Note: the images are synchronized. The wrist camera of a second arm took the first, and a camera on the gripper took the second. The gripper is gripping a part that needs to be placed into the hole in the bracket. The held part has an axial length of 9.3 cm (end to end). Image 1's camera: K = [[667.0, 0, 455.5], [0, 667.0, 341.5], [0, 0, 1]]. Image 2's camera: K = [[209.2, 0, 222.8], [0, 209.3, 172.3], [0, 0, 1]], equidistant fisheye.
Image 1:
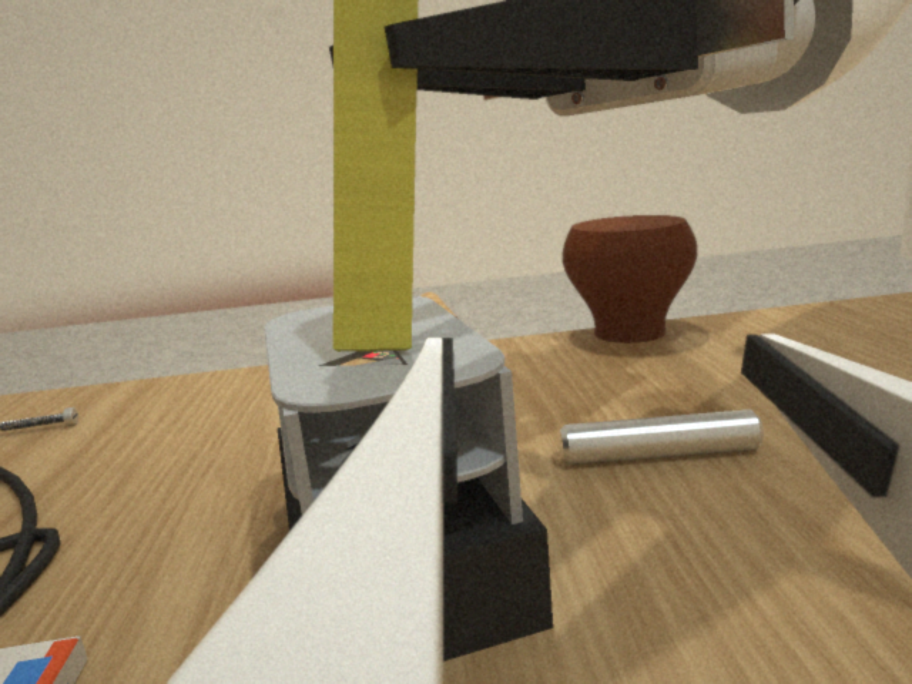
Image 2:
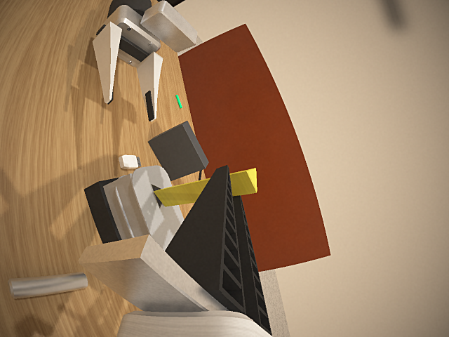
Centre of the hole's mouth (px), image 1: (371, 356)
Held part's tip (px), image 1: (369, 347)
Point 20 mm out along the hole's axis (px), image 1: (360, 281)
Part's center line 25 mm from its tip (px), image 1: (370, 251)
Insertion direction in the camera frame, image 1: [0.09, 0.95, 0.29]
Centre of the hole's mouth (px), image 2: (159, 194)
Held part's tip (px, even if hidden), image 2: (161, 195)
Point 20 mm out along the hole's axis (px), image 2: (176, 189)
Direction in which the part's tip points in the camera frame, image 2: [-0.86, 0.20, 0.47]
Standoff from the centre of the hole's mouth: 2.1 mm
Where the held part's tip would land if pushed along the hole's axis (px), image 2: (159, 195)
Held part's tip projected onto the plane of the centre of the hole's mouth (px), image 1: (370, 355)
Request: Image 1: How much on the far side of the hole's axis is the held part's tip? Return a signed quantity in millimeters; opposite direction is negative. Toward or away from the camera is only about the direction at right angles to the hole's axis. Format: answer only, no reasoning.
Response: 1.0
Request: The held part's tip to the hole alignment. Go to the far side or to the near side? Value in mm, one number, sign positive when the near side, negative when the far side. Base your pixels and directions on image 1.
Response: 1.0
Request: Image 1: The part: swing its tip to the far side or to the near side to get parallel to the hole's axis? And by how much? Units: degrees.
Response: 6° to the far side
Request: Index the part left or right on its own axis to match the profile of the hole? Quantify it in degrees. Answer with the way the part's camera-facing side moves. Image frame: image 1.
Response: 29° left
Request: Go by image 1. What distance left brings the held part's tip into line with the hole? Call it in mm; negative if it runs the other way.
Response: -0.1
